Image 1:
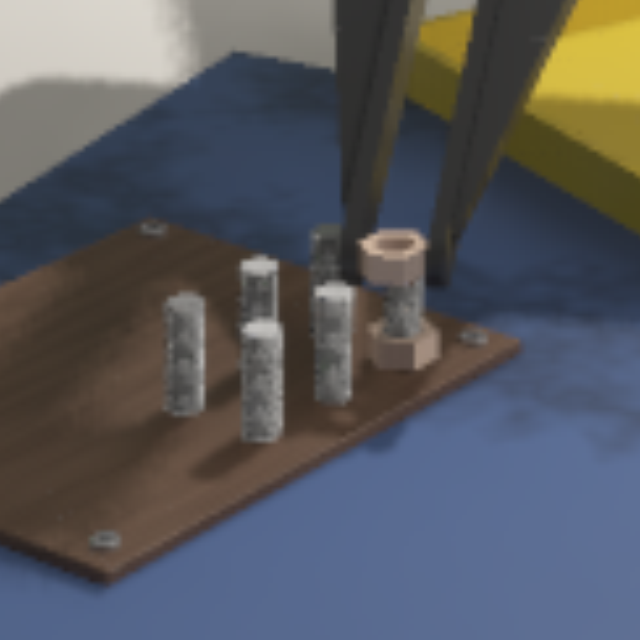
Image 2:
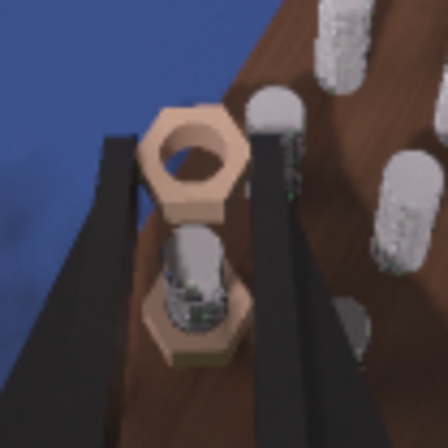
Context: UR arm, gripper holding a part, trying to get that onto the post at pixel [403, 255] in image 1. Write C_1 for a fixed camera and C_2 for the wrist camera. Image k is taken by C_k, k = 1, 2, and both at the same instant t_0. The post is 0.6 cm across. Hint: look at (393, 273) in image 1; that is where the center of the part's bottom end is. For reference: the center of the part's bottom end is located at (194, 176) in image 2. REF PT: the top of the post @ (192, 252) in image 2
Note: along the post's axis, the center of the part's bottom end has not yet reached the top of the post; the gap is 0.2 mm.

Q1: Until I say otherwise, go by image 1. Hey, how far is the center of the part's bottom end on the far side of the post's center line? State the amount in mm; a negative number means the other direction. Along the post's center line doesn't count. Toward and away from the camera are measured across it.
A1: -7.4
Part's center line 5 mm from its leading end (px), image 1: (394, 244)
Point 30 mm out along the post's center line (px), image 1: (407, 80)
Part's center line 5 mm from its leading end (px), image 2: (193, 153)
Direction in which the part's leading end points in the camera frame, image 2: [-0.05, 0.59, 0.80]
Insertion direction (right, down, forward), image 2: [-0.03, 0.60, 0.80]
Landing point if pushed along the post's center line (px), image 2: (194, 177)
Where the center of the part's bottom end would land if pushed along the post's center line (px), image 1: (393, 275)
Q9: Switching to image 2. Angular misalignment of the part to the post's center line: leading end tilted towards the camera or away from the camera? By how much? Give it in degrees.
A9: 1 degree away
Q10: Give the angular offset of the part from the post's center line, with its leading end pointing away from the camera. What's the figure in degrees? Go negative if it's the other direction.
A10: 1
